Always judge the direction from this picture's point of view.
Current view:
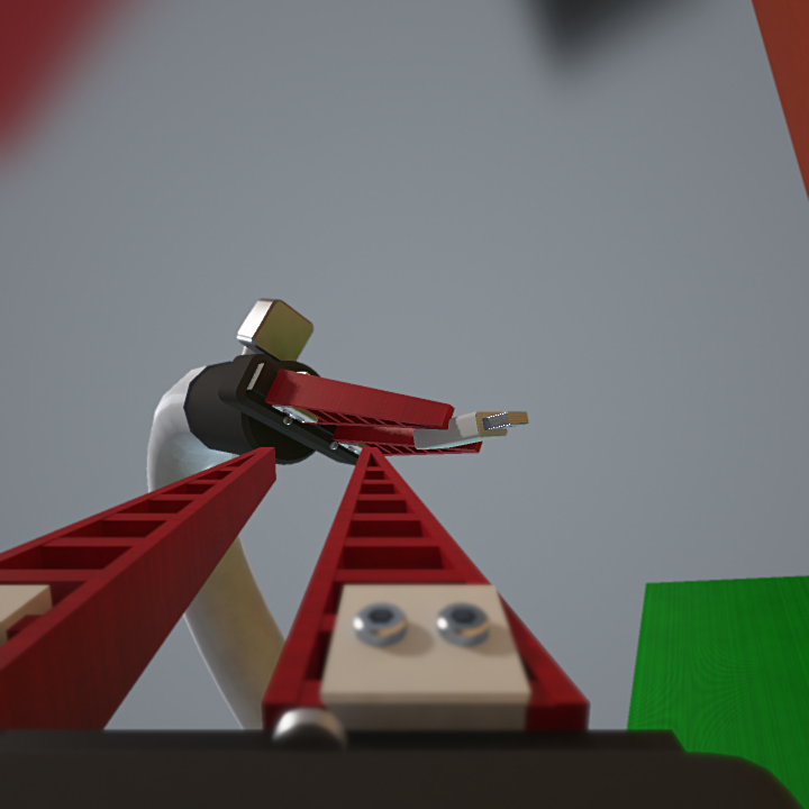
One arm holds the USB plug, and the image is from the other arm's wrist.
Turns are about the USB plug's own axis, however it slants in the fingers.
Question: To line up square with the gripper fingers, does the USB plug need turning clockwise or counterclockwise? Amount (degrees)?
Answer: Clockwise, 25 deg
